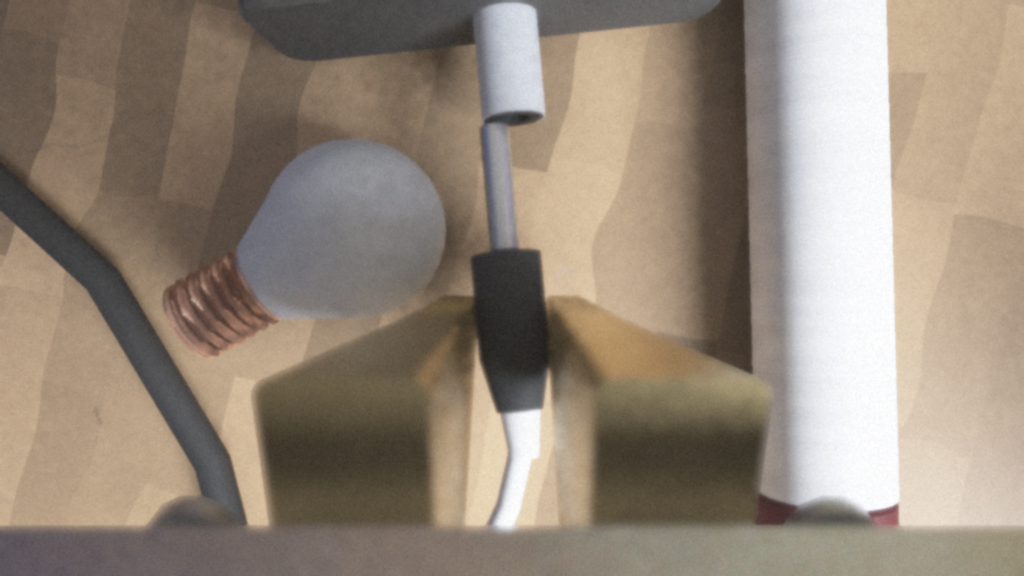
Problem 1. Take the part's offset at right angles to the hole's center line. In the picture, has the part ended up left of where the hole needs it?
Yes

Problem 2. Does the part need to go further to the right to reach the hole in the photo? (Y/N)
Y

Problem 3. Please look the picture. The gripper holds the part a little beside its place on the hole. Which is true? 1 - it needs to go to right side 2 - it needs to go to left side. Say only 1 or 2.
1

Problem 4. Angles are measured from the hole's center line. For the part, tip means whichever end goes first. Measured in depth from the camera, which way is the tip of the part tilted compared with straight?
Away from the camera

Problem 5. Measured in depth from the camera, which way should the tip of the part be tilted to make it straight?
Toward the camera
